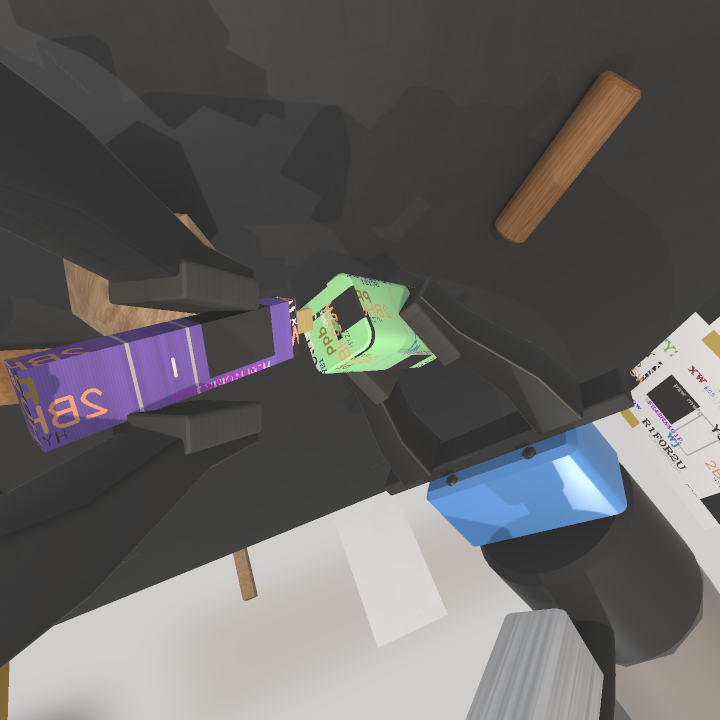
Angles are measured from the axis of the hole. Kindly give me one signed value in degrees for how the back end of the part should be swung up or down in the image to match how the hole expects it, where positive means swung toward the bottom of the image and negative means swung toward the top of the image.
-16°
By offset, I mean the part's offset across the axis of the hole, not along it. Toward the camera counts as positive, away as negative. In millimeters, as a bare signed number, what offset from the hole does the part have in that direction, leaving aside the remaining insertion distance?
0.7
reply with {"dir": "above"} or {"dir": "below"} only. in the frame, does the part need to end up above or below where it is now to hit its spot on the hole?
{"dir": "below"}
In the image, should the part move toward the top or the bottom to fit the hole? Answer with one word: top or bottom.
bottom
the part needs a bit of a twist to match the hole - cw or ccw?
ccw
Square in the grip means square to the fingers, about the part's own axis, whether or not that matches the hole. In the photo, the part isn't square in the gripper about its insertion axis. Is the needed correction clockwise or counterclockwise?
Counterclockwise
